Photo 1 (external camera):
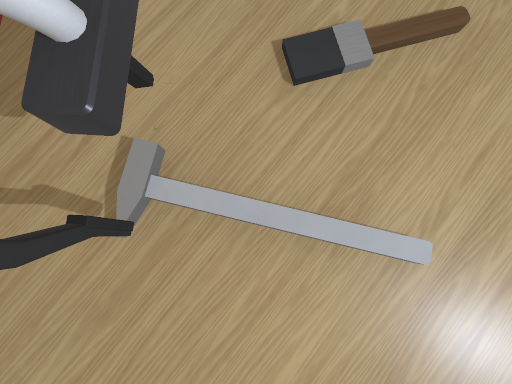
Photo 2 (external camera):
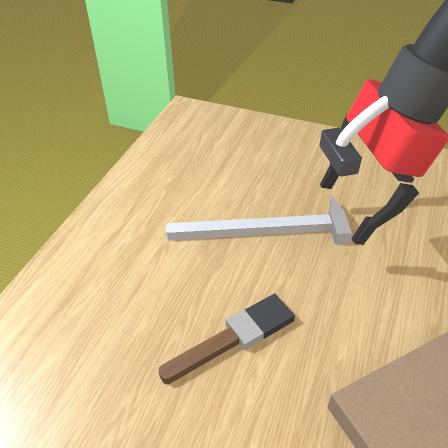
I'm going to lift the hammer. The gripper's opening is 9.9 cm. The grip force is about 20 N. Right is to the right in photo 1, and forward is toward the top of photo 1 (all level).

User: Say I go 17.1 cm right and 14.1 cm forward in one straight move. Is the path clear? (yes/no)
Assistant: yes
